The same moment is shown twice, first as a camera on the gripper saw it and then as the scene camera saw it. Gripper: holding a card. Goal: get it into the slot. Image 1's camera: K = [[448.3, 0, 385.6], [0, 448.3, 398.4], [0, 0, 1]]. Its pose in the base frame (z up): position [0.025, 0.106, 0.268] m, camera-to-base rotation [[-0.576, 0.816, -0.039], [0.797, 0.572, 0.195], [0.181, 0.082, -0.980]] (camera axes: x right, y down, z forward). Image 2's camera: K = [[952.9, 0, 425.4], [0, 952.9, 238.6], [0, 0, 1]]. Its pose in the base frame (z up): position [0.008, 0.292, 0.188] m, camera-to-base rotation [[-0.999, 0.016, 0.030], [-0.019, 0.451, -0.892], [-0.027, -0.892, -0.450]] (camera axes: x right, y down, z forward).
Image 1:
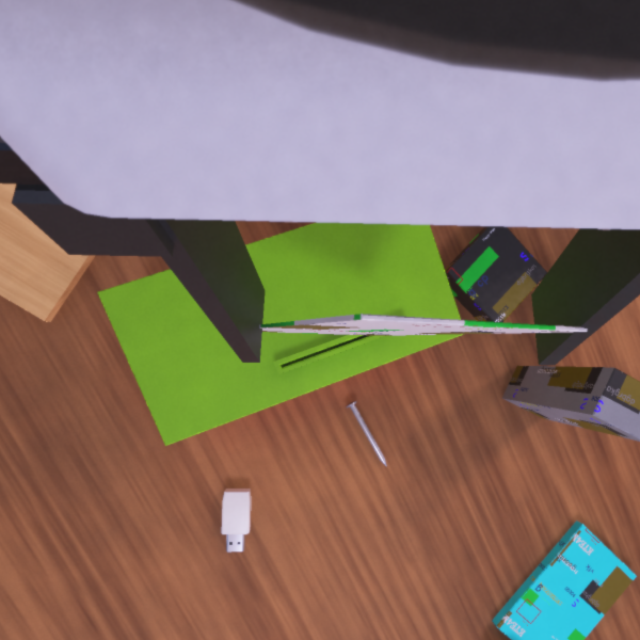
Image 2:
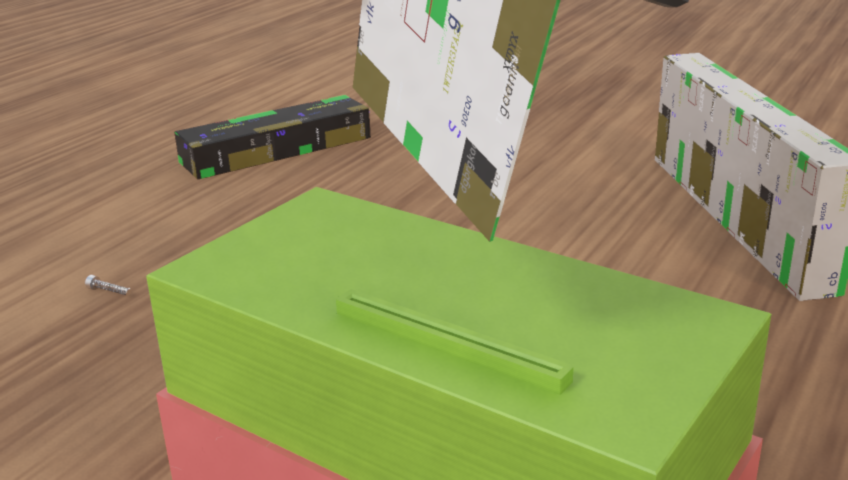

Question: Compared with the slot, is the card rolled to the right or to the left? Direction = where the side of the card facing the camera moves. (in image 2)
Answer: left
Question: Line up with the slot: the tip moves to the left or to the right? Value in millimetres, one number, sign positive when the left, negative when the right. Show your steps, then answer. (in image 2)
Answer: Tip at (417, 159), slot at (447, 330)
Gap along the axis ≈ 35.2 mm
Pushed straight in, it lands at (422, 301)
Its miss has a component of 23.7 px to the left
Scale that way ≈ 4.46 px/mm
Offset = 23.7 / 4.46 = 5.3 mm
Final answer: -5.3
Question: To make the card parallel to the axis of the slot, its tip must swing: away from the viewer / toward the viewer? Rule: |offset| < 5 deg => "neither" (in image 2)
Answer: toward
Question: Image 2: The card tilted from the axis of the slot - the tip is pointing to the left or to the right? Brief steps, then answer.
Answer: Tip at (417, 159)
30 mm back along its center line: (439, 41)
If it were straight, that would be at (413, 19)
The difference has a component of 26.0 px to the right
At about 5.12 px/mm, that's 26.0 / 5.12 = 5.1 mm
Its tail end leans asin(5.1 / 30) = 10° that way, so its tip points to the left
Final answer: left
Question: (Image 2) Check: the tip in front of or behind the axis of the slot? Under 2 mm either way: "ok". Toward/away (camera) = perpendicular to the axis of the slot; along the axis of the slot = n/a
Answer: behind
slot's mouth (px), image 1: (342, 344)
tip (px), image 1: (311, 332)
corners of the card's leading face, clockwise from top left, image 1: (234, 327), (376, 333), (376, 335), (234, 330)
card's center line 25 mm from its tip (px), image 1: (344, 330)
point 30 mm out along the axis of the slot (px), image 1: (349, 341)
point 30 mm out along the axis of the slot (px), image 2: (444, 205)
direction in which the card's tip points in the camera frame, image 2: [-0.15, 0.69, 0.70]
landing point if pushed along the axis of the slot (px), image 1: (310, 337)
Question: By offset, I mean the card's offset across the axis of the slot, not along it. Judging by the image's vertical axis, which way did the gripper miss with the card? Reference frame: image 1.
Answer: Up
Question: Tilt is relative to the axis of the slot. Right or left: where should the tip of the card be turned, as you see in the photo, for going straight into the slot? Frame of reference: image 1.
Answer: right
